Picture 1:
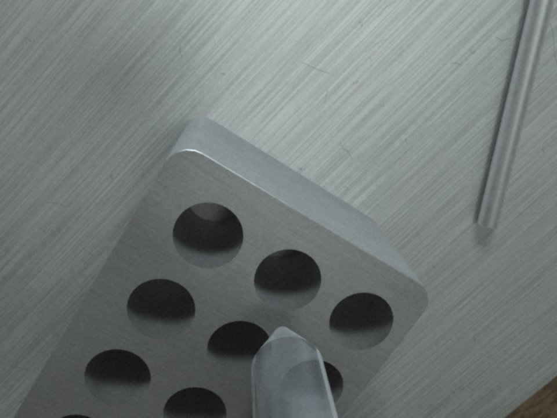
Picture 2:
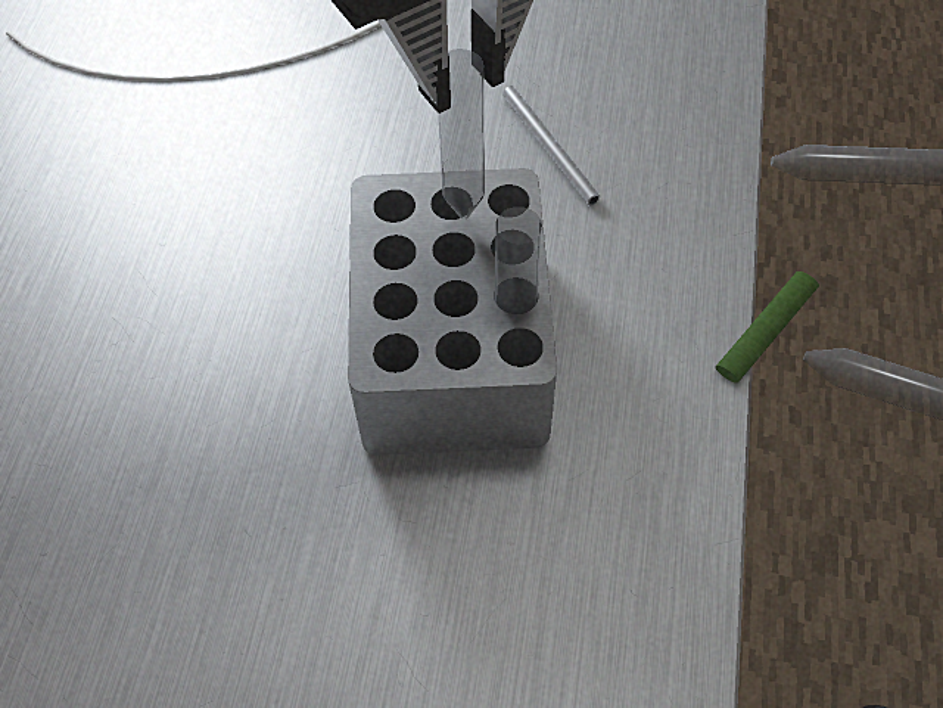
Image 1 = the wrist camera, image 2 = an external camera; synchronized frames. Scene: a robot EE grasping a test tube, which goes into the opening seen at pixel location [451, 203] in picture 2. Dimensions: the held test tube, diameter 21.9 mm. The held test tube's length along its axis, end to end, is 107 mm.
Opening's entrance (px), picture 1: (287, 280)
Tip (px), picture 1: (282, 333)
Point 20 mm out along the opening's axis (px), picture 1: (293, 309)
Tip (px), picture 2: (464, 215)
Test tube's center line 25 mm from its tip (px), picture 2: (463, 184)
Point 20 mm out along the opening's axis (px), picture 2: (450, 179)
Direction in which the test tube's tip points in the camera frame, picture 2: [0.01, 0.52, 0.86]
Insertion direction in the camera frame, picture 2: [0.01, 0.52, 0.86]
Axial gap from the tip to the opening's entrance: 8 mm
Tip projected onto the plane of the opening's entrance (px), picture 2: (464, 224)
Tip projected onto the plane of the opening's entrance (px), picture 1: (280, 322)

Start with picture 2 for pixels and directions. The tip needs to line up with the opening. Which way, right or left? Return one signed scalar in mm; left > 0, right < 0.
7

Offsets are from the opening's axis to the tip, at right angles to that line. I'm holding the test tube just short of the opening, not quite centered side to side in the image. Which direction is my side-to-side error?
Rightward.

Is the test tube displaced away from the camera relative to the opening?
No

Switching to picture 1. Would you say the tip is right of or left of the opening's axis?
Left

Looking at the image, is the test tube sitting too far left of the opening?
Yes
